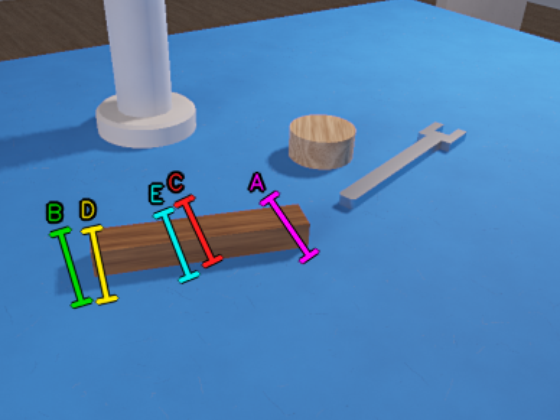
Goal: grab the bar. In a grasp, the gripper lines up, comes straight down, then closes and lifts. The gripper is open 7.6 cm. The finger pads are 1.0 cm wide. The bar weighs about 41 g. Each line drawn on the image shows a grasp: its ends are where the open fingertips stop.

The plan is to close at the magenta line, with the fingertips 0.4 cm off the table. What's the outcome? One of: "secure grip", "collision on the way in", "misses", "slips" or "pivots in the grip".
secure grip
